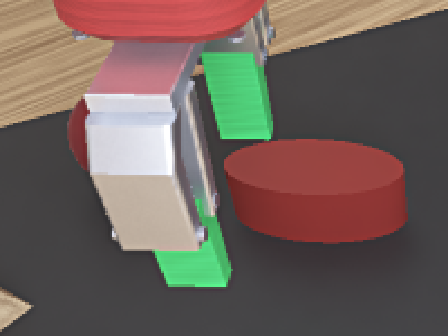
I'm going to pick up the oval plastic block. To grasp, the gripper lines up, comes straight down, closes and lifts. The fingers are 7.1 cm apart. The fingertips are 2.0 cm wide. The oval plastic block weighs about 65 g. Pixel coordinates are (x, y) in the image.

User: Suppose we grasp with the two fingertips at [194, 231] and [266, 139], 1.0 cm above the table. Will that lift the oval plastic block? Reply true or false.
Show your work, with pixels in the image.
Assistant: Way in: clear.
The fingers overlap it by 1.9 cm from their tips.
They meet a corner or a slope.
That's too steep for friction to hold.
Answer: false
